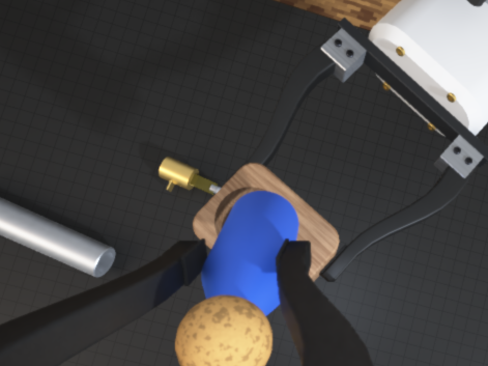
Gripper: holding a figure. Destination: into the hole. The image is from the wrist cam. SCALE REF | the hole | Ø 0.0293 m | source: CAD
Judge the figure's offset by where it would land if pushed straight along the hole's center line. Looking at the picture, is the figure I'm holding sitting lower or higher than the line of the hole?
lower
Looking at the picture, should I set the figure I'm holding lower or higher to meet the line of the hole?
higher
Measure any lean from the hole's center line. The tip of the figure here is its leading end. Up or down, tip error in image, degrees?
Up 35°
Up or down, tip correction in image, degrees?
Down 35°
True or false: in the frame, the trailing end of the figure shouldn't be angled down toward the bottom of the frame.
True
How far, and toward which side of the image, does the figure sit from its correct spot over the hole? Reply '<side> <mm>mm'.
right 7.5mm
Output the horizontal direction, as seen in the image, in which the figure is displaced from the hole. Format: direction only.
right
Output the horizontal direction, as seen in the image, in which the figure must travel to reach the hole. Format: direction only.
left
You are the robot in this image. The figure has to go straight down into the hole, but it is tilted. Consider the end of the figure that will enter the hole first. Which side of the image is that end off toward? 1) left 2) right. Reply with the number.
2
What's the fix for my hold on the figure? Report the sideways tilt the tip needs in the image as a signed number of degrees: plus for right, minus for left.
-2°
